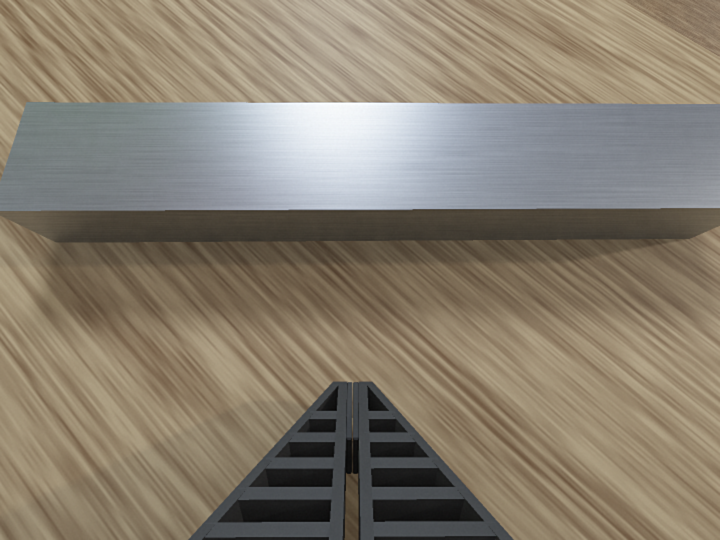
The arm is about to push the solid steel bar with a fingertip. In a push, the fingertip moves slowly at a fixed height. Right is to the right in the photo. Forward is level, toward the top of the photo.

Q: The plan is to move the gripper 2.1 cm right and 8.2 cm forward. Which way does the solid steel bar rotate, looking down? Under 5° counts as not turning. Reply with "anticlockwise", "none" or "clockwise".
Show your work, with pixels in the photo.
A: The push goes from [352, 398] to [411, 160].
In the photo, it goes mostly up.
The center of mass is at [380, 175]. Projected to the push's height, it's at [379, 182].
The push's line passes right of the center of mass.
Pushing up, right of the center of mass, turns it counterclockwise.
Answer: anticlockwise

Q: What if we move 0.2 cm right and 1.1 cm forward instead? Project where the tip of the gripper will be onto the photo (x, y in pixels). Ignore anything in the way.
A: [359, 361]
